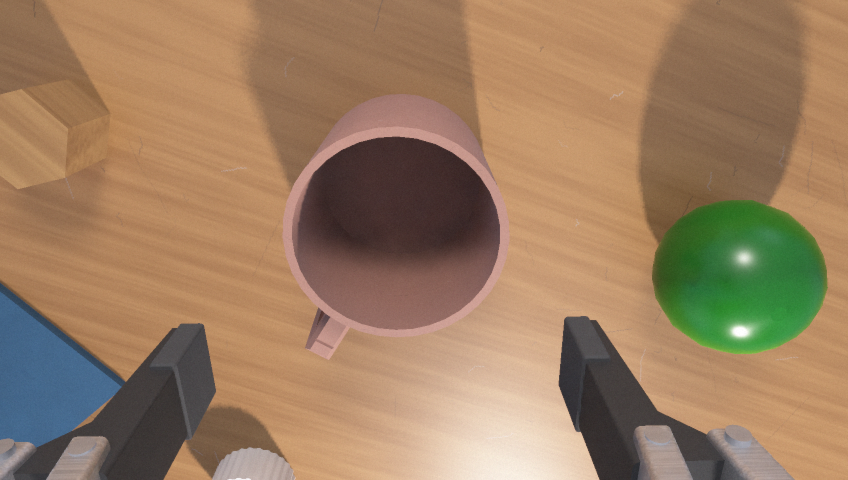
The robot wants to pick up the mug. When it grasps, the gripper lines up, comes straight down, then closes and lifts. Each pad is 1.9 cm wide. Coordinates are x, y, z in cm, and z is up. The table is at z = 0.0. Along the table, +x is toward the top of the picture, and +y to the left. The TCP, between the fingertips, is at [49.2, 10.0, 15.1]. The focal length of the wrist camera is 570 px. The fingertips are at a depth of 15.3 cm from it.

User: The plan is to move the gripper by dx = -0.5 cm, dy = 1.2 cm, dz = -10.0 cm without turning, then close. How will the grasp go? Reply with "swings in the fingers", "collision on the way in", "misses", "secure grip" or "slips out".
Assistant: collision on the way in

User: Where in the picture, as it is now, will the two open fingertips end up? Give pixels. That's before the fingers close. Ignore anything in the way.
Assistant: [262, 236] and [478, 232]

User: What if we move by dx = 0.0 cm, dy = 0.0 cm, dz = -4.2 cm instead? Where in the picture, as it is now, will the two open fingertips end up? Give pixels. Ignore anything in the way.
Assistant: [252, 287] and [531, 282]

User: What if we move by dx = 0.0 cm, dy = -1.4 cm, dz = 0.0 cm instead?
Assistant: [263, 358] and [613, 351]
